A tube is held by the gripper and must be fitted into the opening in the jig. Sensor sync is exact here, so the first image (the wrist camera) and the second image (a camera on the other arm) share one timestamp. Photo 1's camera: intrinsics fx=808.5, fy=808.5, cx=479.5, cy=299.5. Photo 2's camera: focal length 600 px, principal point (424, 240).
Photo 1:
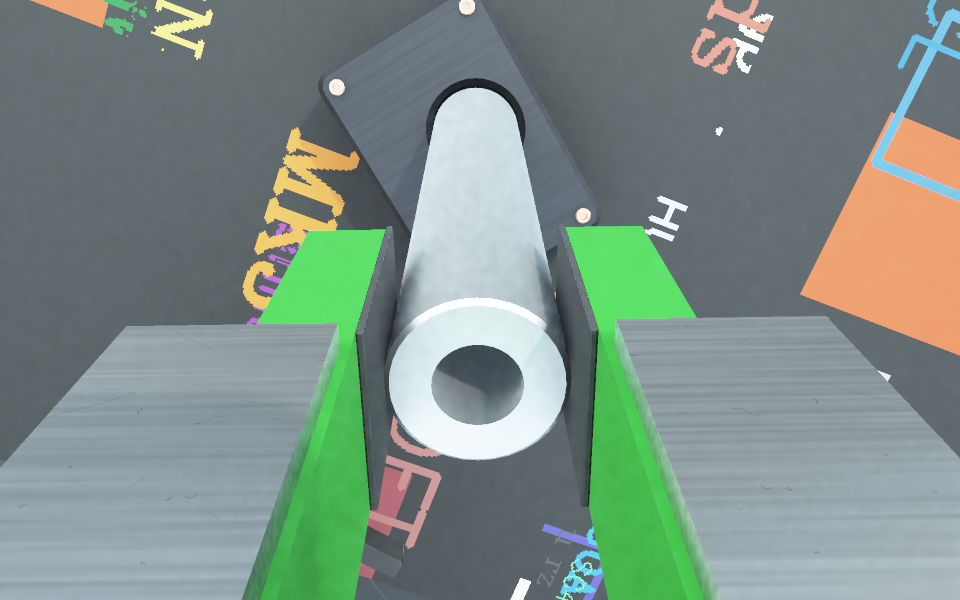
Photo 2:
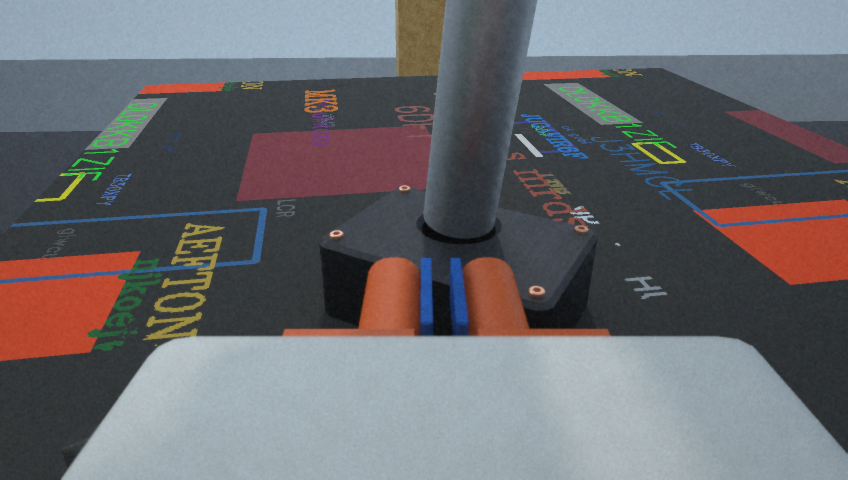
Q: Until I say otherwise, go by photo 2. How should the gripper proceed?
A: Swing the tube's back end 5 degrees to the left and 8 degrees away from the viewer, pivoting on its leading end. Then push it straight in.
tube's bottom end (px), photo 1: (475, 130)
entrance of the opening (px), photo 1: (475, 129)
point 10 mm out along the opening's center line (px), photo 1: (475, 132)
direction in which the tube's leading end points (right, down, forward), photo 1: [-0.01, -0.42, 0.91]
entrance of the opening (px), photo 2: (458, 223)
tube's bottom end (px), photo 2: (459, 217)
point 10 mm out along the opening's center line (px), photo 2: (459, 196)
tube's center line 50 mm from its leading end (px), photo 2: (480, 71)
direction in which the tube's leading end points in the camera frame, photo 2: [-0.09, 0.80, 0.59]
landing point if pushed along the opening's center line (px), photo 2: (458, 224)
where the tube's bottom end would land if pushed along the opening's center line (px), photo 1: (475, 130)
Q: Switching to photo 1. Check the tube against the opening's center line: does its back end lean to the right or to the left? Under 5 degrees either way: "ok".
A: ok
